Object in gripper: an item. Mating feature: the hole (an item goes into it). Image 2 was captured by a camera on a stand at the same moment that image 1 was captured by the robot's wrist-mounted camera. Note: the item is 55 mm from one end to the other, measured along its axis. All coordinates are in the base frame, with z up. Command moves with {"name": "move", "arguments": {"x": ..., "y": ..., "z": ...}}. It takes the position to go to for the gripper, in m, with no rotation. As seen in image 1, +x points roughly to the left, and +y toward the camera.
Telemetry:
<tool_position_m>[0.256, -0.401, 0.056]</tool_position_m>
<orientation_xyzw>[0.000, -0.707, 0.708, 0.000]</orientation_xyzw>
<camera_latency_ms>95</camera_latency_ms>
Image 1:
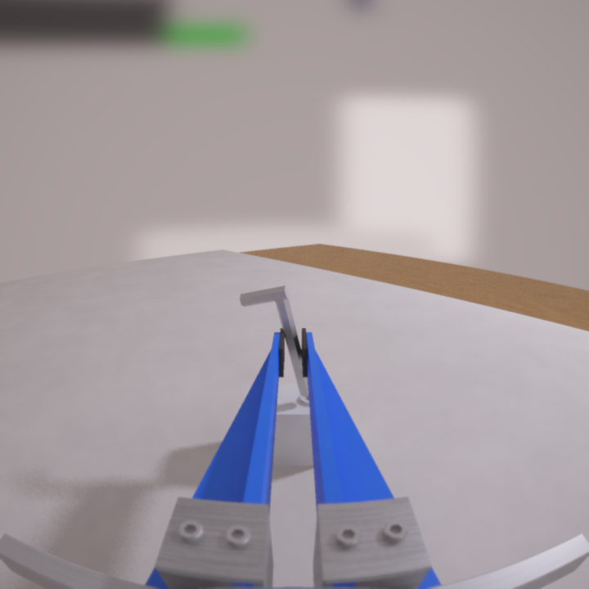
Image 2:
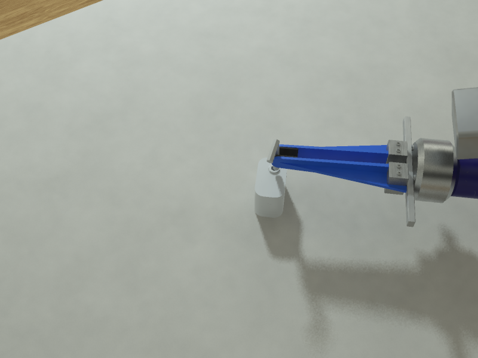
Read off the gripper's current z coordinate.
0.056
